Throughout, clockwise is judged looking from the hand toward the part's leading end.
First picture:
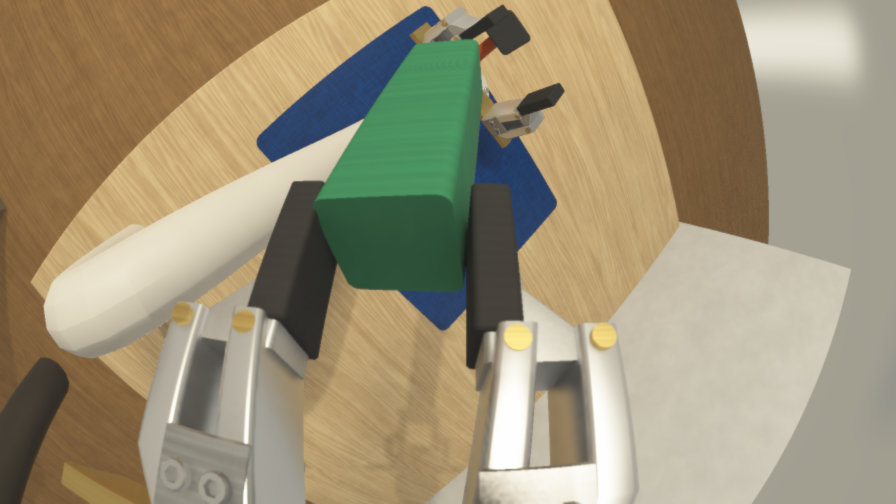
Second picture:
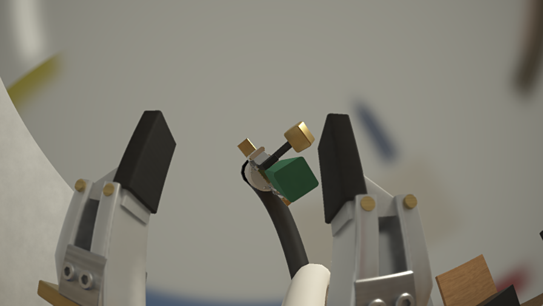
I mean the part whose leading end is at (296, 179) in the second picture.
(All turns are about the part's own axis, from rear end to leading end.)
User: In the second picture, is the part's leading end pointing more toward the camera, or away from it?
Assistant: Toward
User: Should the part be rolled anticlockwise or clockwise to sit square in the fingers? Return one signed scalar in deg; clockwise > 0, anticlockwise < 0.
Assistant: +8.0
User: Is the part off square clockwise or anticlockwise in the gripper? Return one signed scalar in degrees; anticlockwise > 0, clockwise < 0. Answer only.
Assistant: +8.0
